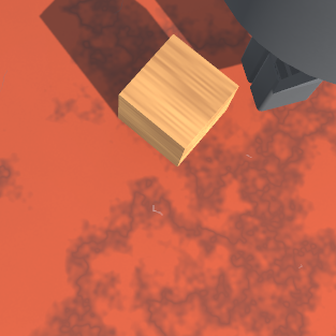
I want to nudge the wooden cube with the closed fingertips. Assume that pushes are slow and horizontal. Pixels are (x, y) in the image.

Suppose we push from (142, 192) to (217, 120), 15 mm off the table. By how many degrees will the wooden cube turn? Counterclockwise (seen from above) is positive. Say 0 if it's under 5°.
59
